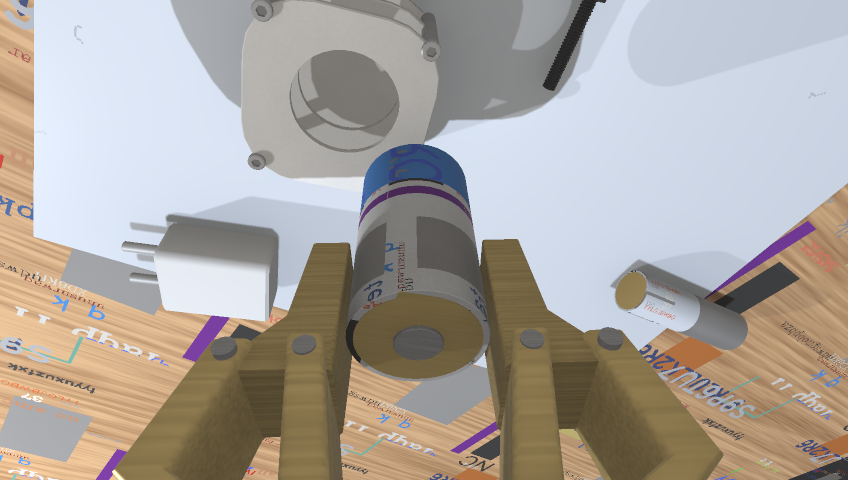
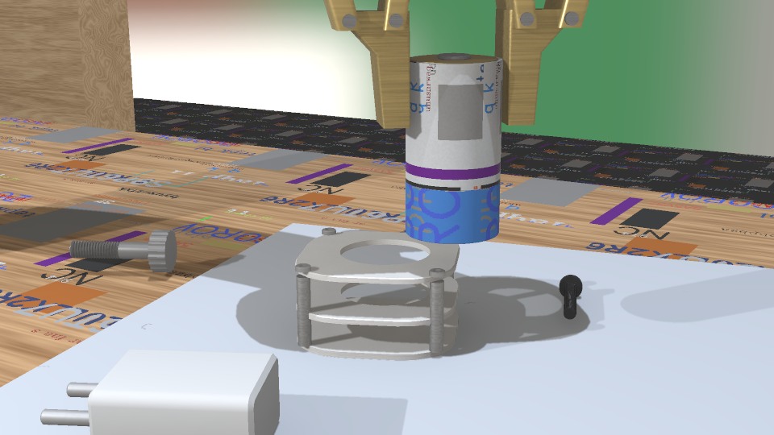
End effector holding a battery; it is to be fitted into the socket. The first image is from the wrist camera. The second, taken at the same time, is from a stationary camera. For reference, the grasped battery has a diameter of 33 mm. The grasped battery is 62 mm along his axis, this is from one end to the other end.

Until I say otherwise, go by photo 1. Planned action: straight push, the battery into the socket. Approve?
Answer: Not yet. Move the battery 24.1 mm left and 19.9 mm toward the camera. Then push it straight in.
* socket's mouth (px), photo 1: (345, 104)
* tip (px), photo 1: (415, 188)
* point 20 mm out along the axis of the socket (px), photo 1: (338, 136)
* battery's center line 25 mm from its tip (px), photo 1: (416, 238)
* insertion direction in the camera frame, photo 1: [-0.03, -0.65, 0.76]
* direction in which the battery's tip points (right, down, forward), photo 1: [-0.03, -0.65, 0.76]
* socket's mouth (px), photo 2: (385, 251)
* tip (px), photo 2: (452, 232)
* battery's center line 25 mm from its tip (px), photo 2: (452, 162)
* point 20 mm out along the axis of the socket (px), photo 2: (384, 199)
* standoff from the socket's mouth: 13.1 mm
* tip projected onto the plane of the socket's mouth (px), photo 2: (451, 267)
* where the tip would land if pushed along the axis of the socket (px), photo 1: (414, 166)
